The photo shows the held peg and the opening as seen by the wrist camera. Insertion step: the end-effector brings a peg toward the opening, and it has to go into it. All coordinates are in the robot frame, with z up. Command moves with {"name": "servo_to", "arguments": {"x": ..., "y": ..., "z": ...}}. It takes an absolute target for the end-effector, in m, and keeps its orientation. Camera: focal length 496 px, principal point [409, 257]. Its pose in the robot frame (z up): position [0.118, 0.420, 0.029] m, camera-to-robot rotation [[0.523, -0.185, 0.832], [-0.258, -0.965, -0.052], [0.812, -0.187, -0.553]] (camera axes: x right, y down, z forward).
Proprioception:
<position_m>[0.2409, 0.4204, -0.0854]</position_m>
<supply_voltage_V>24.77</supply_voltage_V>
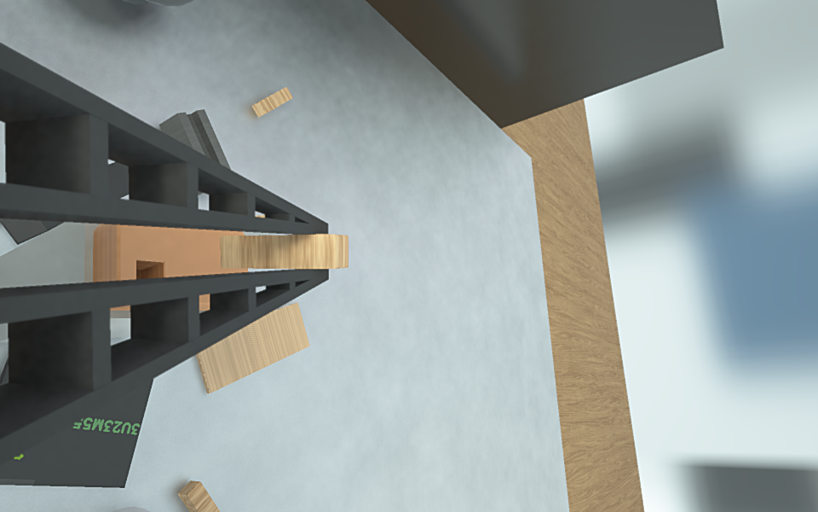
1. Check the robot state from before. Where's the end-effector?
[0.2409, 0.4204, -0.0854]
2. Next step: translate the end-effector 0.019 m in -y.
{"name": "servo_to", "arguments": {"x": 0.2409, "y": 0.4014, "z": -0.0854}}
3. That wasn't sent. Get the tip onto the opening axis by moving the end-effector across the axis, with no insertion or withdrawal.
{"name": "servo_to", "arguments": {"x": 0.2416, "y": 0.4214, "z": -0.0854}}
